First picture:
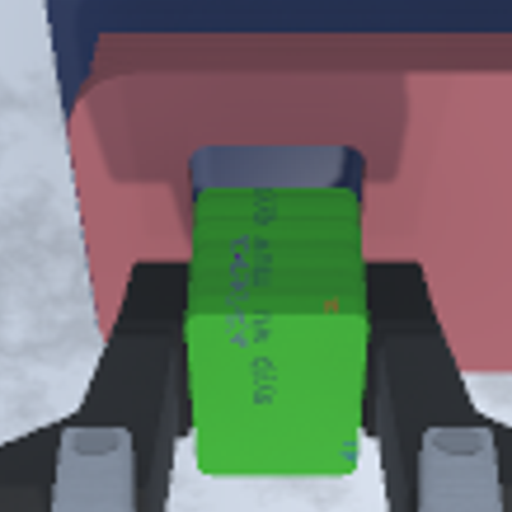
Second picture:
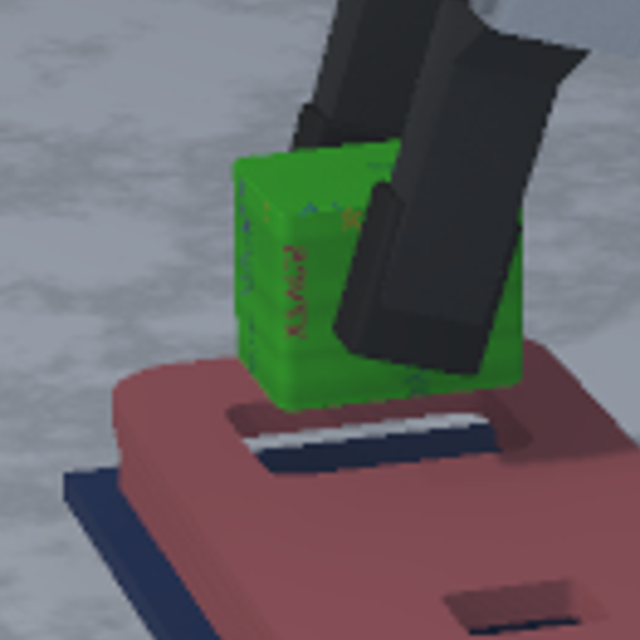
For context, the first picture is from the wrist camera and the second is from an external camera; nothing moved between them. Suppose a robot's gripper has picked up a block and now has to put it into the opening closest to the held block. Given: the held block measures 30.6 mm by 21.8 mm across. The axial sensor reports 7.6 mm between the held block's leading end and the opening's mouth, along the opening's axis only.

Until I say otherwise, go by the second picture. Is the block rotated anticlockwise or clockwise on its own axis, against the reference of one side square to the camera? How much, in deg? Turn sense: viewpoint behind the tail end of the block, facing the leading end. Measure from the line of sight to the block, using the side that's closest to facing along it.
Anticlockwise, 16.5°
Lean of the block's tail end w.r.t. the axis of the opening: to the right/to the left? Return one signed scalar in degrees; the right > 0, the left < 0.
0.0
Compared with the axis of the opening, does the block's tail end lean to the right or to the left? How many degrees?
0.0°
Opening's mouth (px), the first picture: (277, 240)
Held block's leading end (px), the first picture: (277, 274)
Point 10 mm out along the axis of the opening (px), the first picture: (277, 285)
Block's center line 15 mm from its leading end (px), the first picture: (277, 348)
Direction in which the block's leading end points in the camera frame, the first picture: [0.00, -0.70, 0.71]
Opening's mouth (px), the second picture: (378, 426)
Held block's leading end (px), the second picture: (377, 367)
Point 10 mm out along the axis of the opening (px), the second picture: (377, 348)
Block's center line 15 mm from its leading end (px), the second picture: (377, 249)
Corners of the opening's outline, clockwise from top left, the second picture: (218, 406), (479, 375), (542, 446), (272, 479)
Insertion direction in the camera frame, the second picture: [0.03, 0.92, 0.40]
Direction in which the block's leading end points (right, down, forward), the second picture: [0.03, 0.92, 0.40]
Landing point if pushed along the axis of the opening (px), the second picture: (378, 426)
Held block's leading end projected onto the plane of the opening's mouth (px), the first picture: (277, 240)
